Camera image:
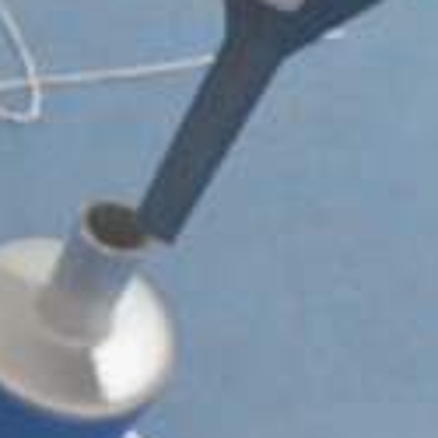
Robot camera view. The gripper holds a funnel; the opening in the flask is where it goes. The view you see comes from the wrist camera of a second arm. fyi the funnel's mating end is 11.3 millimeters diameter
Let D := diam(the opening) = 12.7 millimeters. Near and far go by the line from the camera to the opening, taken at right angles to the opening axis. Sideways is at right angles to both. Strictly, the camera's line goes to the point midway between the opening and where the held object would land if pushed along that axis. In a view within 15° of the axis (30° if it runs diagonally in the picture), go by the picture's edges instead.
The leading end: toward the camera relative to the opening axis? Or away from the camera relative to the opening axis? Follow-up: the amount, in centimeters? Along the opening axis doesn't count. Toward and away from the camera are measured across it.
Toward, 0.5 cm
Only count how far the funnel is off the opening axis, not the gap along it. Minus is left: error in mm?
7 mm
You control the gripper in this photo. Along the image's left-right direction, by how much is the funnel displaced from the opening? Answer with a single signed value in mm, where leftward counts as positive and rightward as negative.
-7 mm
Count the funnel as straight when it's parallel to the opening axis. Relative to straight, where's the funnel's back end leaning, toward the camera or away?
It's leaning away from the camera.
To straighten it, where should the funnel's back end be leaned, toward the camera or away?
It should be leaned toward the camera.
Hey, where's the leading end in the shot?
(150, 235)
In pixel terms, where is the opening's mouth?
(116, 225)
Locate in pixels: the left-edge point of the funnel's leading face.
(128, 225)
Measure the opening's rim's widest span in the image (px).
64 px
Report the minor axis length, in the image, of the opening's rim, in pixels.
42 px
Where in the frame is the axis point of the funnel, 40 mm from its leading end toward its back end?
(263, 31)
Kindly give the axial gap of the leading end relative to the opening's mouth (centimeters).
0.5 cm
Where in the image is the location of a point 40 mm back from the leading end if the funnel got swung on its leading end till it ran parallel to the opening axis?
(250, 59)
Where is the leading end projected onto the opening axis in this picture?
(126, 206)
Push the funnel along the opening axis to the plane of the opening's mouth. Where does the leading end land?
(139, 254)
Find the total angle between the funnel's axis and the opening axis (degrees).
37°
